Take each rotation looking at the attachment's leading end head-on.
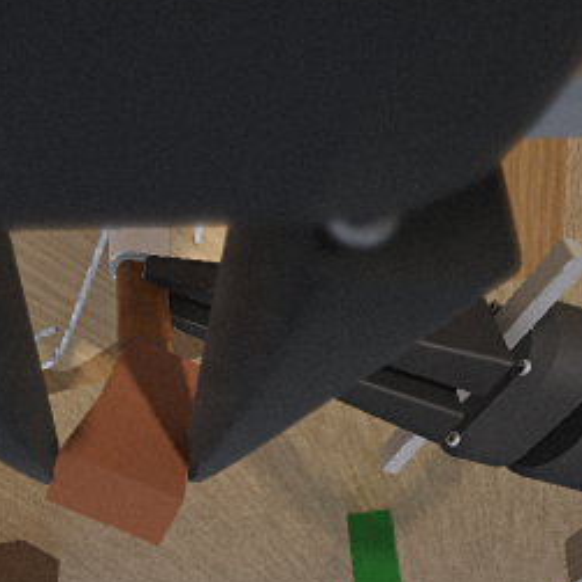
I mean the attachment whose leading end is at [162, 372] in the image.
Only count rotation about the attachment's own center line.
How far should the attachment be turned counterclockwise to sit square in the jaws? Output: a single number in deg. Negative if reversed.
-15.7
